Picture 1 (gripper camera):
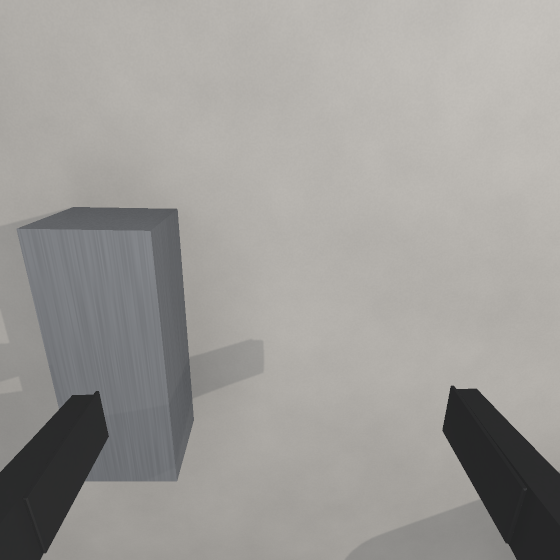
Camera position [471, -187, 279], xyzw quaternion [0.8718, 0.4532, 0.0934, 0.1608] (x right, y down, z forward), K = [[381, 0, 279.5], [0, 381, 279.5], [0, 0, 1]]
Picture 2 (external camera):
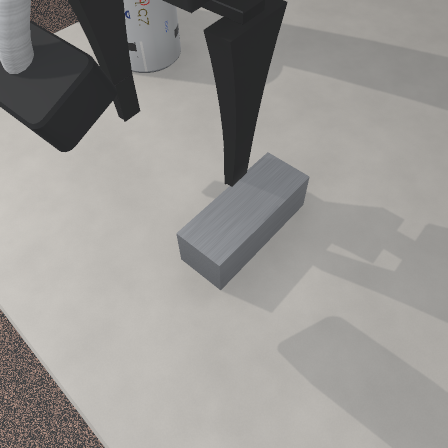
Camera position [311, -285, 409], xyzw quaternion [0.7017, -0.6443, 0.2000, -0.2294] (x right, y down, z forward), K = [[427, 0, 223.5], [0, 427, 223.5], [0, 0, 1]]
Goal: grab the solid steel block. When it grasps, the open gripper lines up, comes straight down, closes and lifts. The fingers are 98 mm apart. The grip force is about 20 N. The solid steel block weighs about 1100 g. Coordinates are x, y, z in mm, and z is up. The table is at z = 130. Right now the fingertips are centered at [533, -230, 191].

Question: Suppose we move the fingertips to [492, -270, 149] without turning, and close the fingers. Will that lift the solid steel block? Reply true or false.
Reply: true

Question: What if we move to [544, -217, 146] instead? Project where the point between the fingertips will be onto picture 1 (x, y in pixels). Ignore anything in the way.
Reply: [316, 337]

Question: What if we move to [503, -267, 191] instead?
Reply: [105, 403]
